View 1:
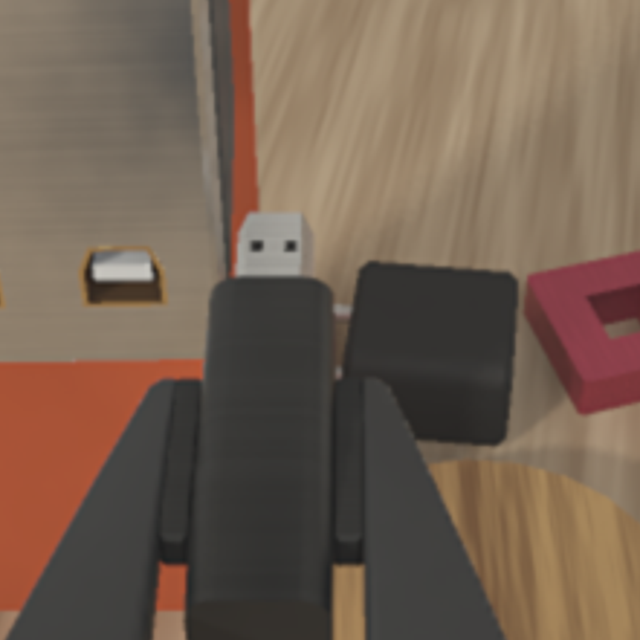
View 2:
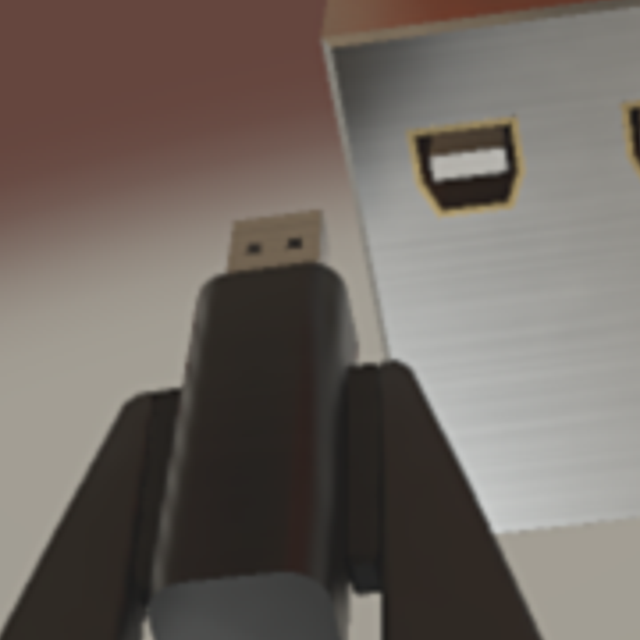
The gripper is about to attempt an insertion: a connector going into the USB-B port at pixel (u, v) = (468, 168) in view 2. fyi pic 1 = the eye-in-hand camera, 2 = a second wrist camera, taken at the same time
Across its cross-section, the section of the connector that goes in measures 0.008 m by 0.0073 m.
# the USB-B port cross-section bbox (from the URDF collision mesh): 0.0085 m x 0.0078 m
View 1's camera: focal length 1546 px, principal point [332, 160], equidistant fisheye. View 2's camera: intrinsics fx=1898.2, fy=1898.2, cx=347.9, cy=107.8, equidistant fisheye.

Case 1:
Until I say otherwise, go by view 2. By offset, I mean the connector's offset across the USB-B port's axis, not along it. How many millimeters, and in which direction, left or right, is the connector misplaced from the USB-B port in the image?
15.4 mm, left

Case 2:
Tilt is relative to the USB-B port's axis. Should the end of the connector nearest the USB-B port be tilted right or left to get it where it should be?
right

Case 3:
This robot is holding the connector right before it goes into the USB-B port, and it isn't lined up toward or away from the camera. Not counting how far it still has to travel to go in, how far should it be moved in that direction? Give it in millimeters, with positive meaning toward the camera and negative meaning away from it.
+9.6 mm
